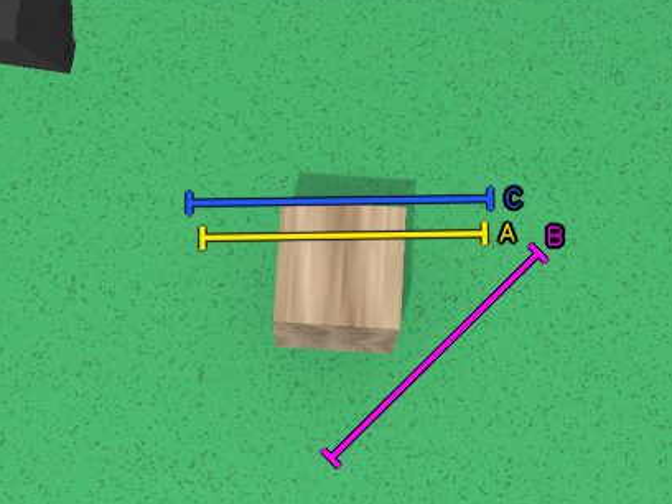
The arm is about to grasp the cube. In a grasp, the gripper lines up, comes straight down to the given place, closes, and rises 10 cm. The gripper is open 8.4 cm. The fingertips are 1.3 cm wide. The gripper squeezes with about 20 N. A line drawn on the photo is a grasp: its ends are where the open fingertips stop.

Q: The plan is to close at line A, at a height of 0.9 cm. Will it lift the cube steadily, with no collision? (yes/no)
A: yes
